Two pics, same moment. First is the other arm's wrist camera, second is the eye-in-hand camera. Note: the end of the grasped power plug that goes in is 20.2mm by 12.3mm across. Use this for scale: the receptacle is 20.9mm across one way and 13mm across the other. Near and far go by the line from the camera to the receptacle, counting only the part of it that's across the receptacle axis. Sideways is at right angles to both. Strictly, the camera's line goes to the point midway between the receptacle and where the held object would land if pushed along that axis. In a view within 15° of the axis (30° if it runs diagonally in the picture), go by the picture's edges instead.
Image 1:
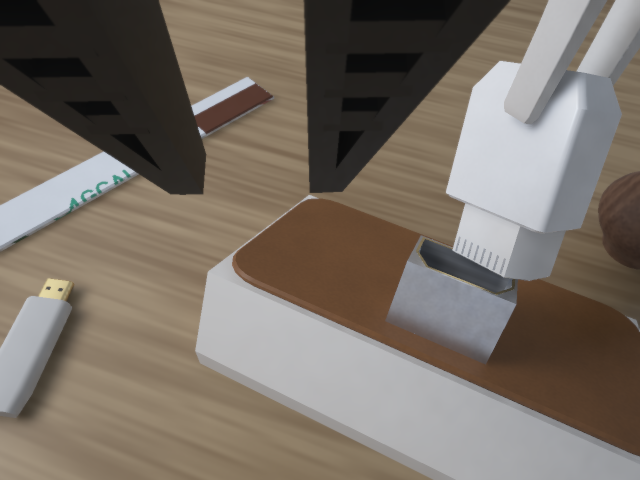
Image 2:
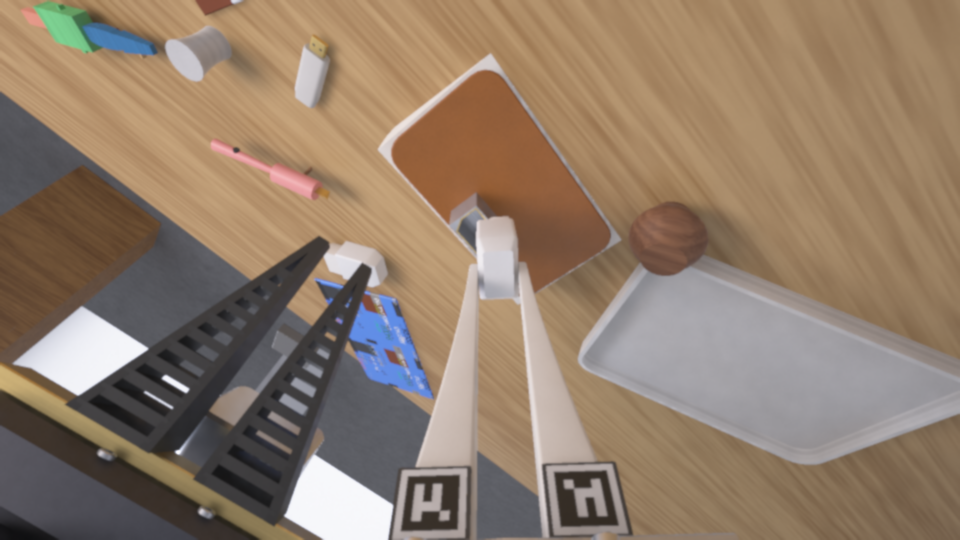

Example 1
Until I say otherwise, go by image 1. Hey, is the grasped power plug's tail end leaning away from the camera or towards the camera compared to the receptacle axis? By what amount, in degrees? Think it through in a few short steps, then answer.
If it were straight, the grasped power plug would be seen about 67° from end-on
It's seen about 72° from end-on
Its tail end leans 72 - 67 = 5° away from the camera, so its tip points towards the camera
Final answer: 5 degrees away
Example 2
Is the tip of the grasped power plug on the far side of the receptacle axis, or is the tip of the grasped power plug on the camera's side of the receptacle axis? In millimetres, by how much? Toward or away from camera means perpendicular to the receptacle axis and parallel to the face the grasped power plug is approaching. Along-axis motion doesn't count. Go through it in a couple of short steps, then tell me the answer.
Image 1: tip at (494, 261), receptacle at (464, 266)
Image 2: tip at (495, 238), receptacle at (478, 234)
Let g be the gap along the axis, d the offset away from image 1's camera, and s the offset to the right in image 1
s ≈ 5.2 mm
In image 1 it looks 3.7 mm out along the axis: 0.91 g + 0.42 d - 0.01 s = 3.7
In image 2 it looks 7.5 mm across the axis (right is positive): 0.82 d + 0.57 s = 7.5
Solving: g = 1.6 mm, d = 5.5 mm
Final answer: 5.5 mm to the far side
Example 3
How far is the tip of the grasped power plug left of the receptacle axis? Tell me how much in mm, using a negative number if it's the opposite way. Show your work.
Tip at (494, 261), receptacle at (464, 266)
Gap along the axis ≈ 1.6 mm
Pushed straight in, it lands at (491, 267)
Its miss has a component of 24.3 px right
Scale that way ≈ 4.7 px/mm
Offset = 24.3 / 4.7 = 5.2 mm
Final answer: -5.2
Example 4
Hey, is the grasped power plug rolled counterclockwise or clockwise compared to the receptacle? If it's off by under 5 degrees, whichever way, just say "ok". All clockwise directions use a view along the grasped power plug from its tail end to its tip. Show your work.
Across its tip, its midline runs from (459, 243) to (533, 280)
Matched to the receptacle, that would run from (449, 248) to (541, 273)
So it's rolled about 35° clockwise
Final answer: Clockwise
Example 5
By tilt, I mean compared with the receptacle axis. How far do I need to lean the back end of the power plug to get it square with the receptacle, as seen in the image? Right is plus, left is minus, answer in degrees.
7°
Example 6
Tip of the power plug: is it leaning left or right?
Right.
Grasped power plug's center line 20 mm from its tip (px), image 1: (520, 175)
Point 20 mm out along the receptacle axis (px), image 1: (500, 184)
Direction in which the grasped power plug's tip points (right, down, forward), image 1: [-0.16, 0.93, 0.34]
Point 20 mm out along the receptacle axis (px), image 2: (478, 256)
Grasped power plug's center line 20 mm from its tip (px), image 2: (496, 254)
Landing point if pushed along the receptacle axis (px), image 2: (495, 237)
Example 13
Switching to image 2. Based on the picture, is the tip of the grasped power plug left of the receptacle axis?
No
